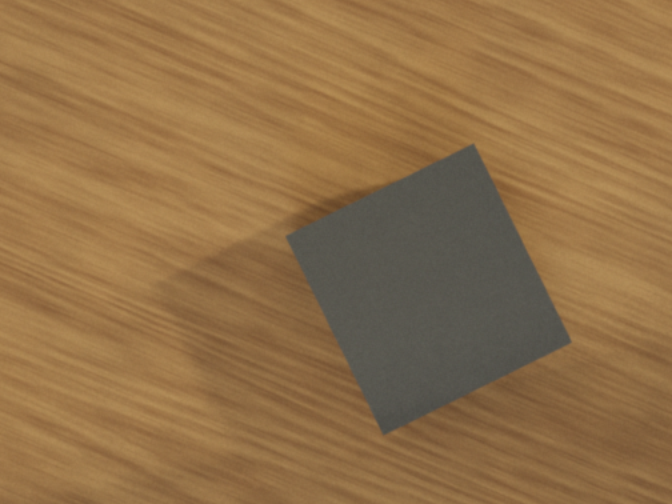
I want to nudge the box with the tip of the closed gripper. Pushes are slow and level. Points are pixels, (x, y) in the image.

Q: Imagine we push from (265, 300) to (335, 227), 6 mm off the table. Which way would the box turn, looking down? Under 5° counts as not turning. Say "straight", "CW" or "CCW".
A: CW
